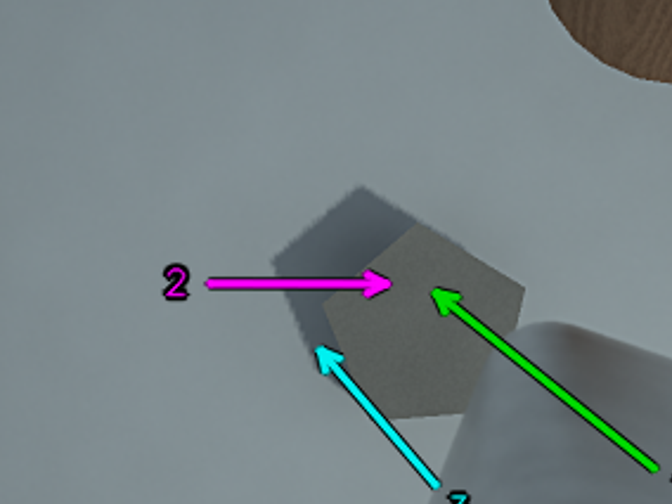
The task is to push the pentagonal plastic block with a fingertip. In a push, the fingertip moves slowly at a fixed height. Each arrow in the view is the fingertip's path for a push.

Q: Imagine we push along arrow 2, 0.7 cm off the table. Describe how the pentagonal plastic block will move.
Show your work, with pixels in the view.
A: The push goes from (209, 283) to (386, 283).
In the view, it goes mostly right.
The center of mass is at (422, 327).
The push's line passes above the center of mass.
Pushing right, above the center of mass, turns it clockwise.
Answer: It slides, and turns clockwise by about 20° (seen from above).
